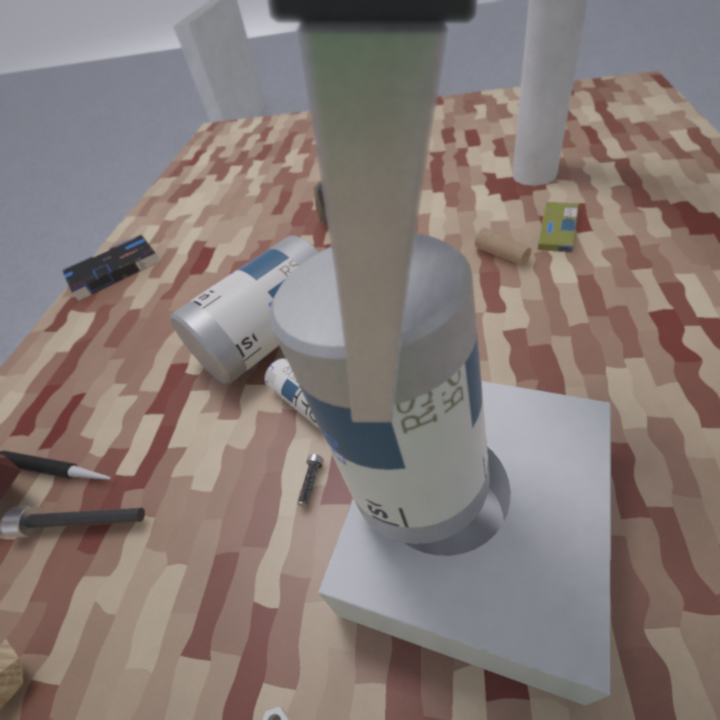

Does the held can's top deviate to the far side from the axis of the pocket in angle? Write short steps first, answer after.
If it were straight, the held can would be seen about 27° from end-on
It's seen about 33° from end-on
Its top leans 33 - 27 = 6° to the far side, so its bottom points to the near side
Answer: yes
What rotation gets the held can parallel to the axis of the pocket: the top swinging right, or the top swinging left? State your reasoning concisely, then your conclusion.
Bottom at (420, 479)
50 mm back along its center line: (398, 400)
If it were straight, that would be at (411, 410)
The difference has a component of 12.5 px left
At about 2.97 px/mm, that's 12.5 / 2.97 = 4.2 mm
Its top leans asin(4.2 / 50) = 5° that way, so its bottom points right
Answer: right
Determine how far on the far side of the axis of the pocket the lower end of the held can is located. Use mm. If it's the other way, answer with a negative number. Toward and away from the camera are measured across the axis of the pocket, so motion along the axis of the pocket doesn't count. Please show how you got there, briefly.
Bottom at (420, 479), pocket at (440, 486)
Gap along the axis ≈ 9.5 mm
Pushed straight in, it lands at (421, 489)
Its miss has a component of 2.2 px to the near side
Scale that way ≈ 2.19 px/mm
Offset = 2.2 / 2.19 = 1.0 mm
Answer: -1.0
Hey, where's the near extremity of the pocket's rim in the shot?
(448, 555)
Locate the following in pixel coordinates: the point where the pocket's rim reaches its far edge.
(434, 429)
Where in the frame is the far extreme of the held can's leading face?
(417, 429)
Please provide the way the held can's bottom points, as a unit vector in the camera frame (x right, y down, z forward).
[0.22, 0.72, 0.66]
